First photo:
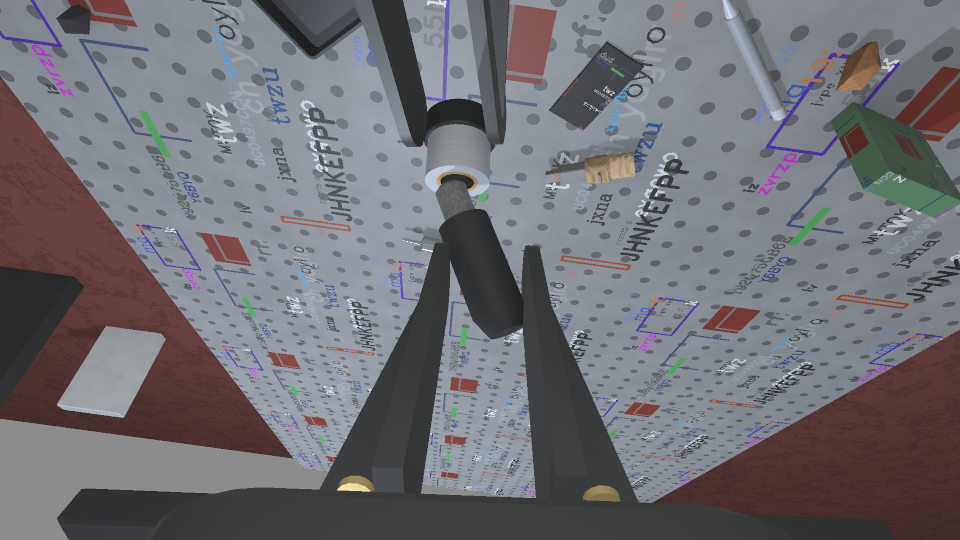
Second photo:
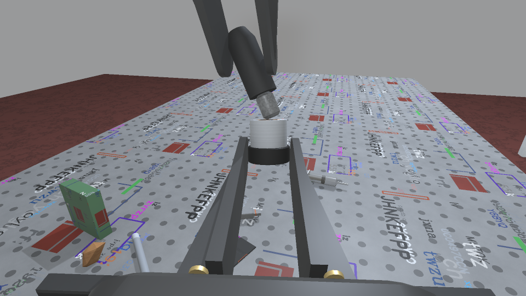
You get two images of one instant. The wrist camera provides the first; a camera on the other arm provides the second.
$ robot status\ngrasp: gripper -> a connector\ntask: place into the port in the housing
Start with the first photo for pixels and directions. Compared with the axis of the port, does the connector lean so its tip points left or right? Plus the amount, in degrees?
Left, 23 deg

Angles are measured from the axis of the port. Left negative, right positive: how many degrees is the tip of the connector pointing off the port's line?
-23°
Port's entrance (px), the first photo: [457, 182]
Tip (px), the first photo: [448, 186]
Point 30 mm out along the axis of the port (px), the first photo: [452, 268]
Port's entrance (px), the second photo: [268, 119]
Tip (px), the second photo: [272, 116]
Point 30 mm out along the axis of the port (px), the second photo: [267, 65]
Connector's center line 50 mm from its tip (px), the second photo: [238, 34]
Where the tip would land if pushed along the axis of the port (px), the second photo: [272, 119]
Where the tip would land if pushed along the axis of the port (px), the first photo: [449, 181]

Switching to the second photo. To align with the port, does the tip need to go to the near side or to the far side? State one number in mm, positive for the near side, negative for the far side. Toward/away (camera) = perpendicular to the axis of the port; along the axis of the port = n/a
-0.6

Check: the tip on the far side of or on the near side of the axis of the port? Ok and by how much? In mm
Near side, 0.6 mm
